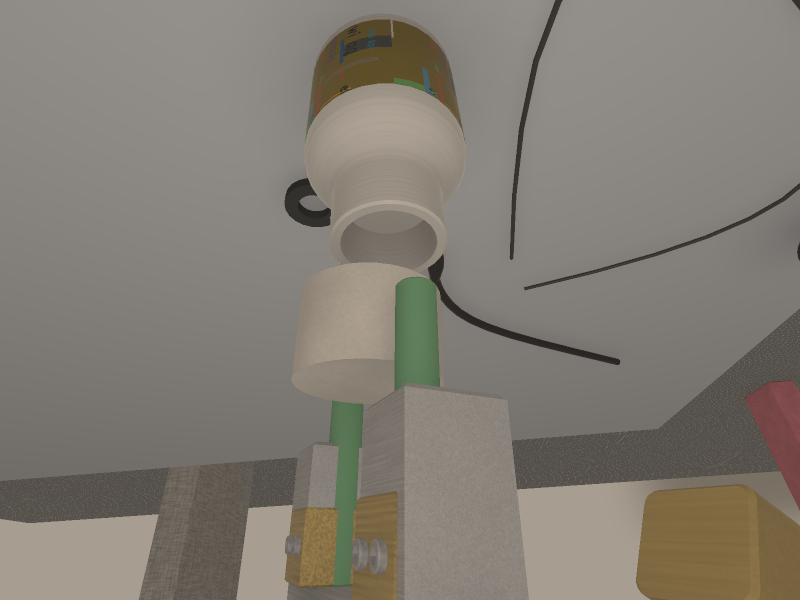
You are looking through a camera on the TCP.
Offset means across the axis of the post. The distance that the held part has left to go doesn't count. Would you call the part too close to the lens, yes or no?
No
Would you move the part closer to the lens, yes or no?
Yes
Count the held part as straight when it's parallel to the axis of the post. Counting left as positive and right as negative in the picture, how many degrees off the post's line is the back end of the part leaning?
3°
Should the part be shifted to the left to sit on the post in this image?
No
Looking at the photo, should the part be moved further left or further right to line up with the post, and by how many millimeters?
Further right, 5 mm
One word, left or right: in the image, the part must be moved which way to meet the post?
right
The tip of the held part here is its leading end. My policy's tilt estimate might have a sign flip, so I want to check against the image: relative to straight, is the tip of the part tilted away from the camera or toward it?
The tip is tilted toward the camera.
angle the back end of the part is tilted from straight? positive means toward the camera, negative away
-6°
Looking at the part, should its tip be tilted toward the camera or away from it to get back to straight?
away
